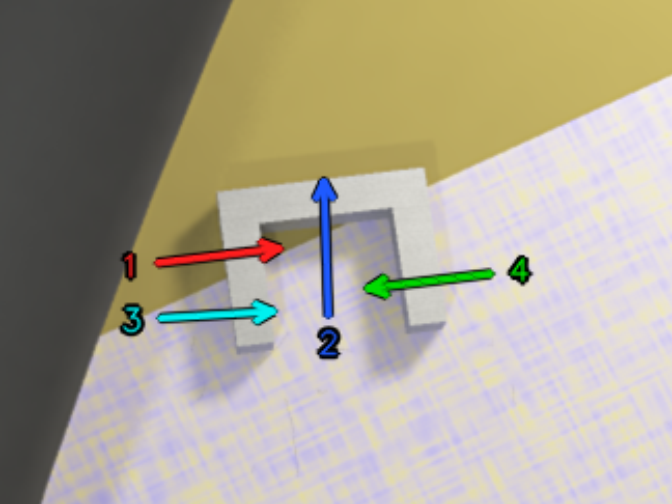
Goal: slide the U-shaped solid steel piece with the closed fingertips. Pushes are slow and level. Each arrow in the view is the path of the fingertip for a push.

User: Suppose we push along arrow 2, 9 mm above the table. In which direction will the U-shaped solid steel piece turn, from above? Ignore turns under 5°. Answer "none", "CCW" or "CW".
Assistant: none
